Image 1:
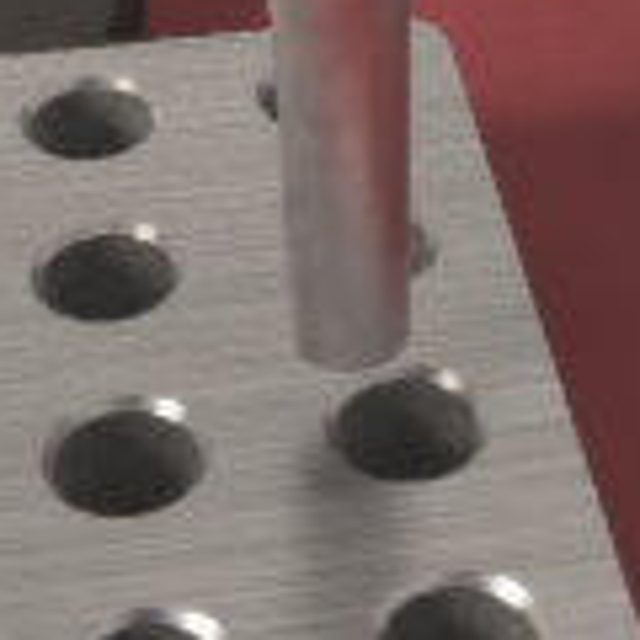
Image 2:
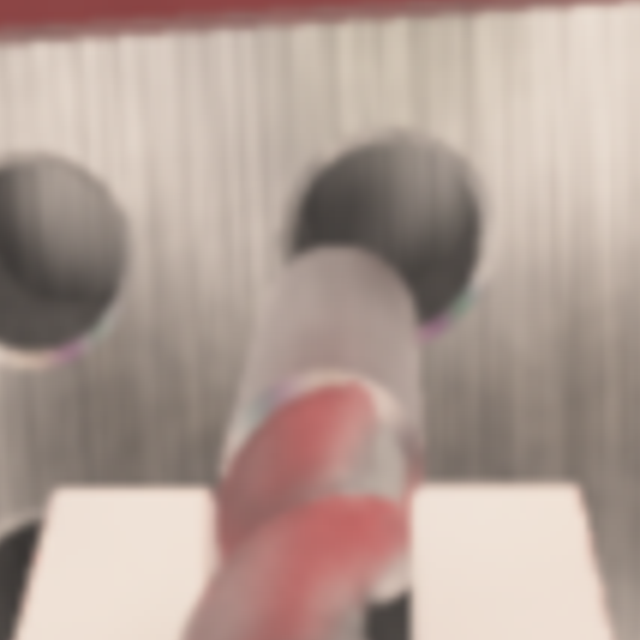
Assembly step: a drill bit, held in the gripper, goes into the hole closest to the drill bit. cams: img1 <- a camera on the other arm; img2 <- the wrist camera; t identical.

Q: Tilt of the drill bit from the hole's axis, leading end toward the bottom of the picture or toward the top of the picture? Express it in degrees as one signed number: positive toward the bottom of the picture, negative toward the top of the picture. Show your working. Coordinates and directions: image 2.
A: Leading end at (337, 323)
50 mm back along its center line: (324, 463)
If it were straight, that would be at (323, 451)
The difference has a component of 11.7 px toward the bottom of the picture
At about 17.33 px/mm, that's 11.7 / 17.33 = 0.7 mm
Its tail end leans asin(0.7 / 50) = 1° that way, so its leading end points toward the top of the picture
=> -1
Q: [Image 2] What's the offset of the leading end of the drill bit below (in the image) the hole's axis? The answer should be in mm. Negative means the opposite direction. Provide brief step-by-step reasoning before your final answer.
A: Leading end at (337, 323), hole at (387, 239)
Gap along the axis ≈ 8.2 mm
Pushed straight in, it lands at (338, 307)
Its miss has a component of 68.5 px toward the bottom of the picture
Scale that way ≈ 13.32 px/mm
Offset = 68.5 / 13.32 = 5.1 mm
=> 5.1
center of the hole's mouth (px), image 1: (406, 422)
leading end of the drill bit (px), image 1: (350, 339)
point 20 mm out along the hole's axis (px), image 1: (409, 266)
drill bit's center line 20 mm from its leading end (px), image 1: (345, 174)
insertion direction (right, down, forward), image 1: [0.02, 0.68, 0.73]
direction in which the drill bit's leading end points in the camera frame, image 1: [0.03, 0.68, 0.73]
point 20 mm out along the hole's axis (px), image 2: (387, 274)
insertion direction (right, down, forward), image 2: [0.10, -0.31, 0.94]
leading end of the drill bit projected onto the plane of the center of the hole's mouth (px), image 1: (351, 400)
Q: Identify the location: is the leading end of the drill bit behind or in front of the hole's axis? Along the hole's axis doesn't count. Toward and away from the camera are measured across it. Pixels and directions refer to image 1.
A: behind
